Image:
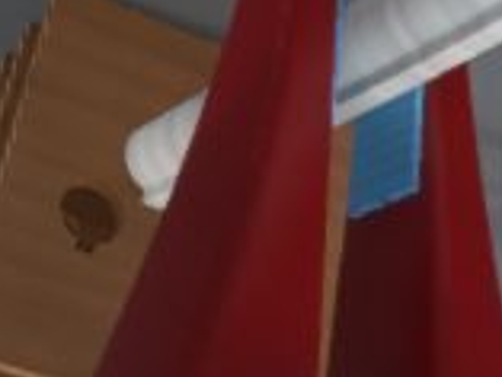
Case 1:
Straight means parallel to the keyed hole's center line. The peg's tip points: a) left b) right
a
